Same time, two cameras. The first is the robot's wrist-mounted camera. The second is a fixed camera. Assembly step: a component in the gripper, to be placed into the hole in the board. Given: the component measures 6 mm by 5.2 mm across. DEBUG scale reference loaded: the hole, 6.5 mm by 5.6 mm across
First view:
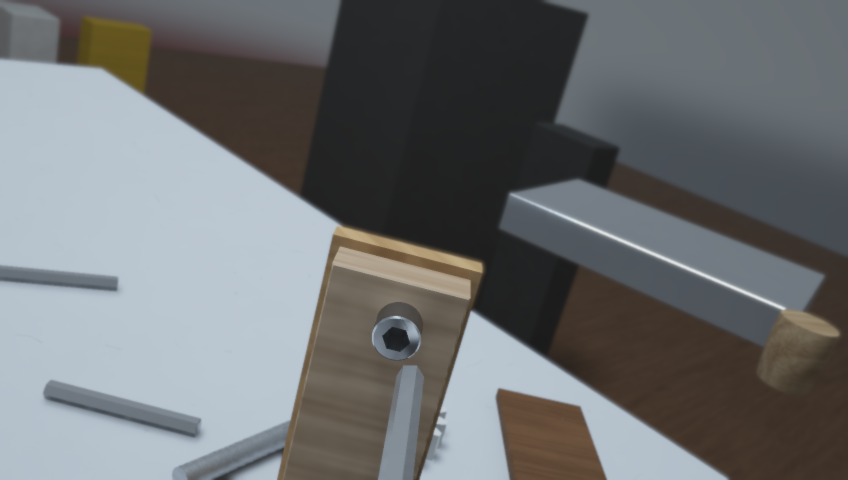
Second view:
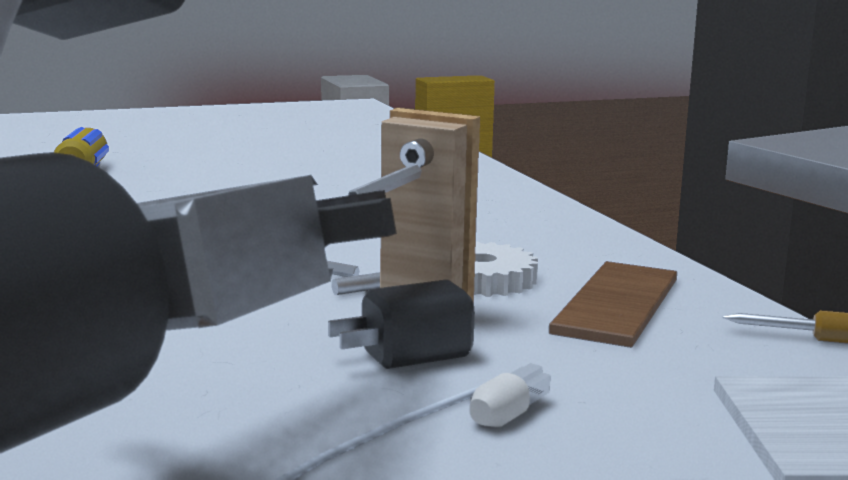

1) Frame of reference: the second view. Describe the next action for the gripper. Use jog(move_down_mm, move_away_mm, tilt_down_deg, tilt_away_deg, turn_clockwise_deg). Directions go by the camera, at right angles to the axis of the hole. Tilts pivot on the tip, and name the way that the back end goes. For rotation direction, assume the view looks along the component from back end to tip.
jog(-6.0, 2.4, 0, 0, 15)

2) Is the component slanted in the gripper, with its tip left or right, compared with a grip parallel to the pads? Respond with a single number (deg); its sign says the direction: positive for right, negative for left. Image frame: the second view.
3

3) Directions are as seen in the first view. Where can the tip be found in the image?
[410, 375]

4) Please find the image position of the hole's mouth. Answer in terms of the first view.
[396, 339]

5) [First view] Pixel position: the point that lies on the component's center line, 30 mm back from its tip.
[398, 457]

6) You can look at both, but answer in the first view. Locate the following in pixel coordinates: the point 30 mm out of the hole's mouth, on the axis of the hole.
[381, 411]

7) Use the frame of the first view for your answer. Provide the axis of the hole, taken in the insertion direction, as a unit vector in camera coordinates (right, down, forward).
[0.05, -0.33, 0.94]

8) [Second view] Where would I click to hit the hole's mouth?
[412, 155]

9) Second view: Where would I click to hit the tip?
[415, 171]

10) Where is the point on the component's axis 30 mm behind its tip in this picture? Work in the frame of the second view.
[378, 187]

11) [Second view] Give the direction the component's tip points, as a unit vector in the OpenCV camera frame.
[0.44, -0.25, 0.86]

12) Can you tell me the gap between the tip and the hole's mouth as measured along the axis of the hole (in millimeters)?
6.5 mm

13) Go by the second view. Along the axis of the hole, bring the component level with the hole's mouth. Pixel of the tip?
[423, 168]

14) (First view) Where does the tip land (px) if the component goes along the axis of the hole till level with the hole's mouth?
[412, 361]
